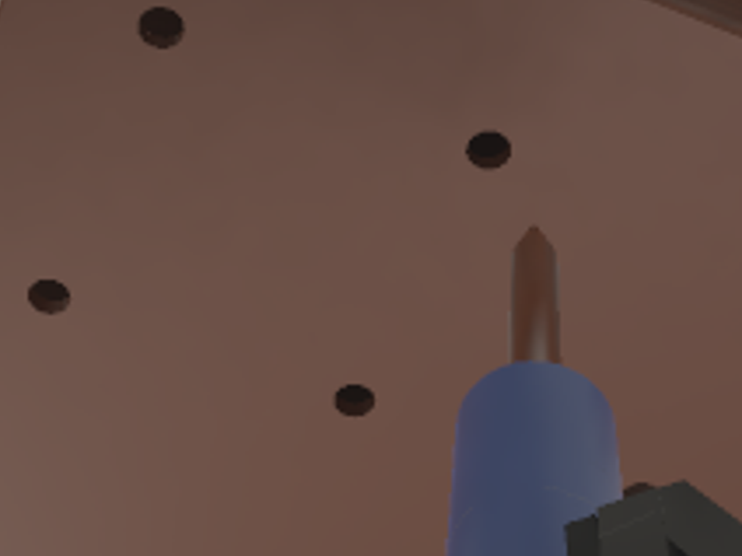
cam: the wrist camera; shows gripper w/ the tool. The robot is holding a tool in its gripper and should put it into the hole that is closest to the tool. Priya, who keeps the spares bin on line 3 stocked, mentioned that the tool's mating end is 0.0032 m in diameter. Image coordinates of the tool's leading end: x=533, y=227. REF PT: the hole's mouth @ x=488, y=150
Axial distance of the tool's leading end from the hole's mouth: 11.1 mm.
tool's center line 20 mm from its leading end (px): x=535, y=372
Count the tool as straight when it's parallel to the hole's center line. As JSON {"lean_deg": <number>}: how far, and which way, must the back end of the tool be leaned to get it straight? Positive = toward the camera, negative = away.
{"lean_deg": -9.1}
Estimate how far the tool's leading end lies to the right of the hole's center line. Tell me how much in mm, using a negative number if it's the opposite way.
2.7
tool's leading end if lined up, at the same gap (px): x=496, y=231
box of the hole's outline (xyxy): [466, 130, 511, 169]
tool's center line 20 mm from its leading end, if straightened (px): x=558, y=413
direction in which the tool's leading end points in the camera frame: [0.09, -0.29, 0.95]
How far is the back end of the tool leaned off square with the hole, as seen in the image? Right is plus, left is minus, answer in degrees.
-3.2°
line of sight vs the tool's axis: 26.0°
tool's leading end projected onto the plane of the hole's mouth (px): x=523, y=146
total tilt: 9.6°
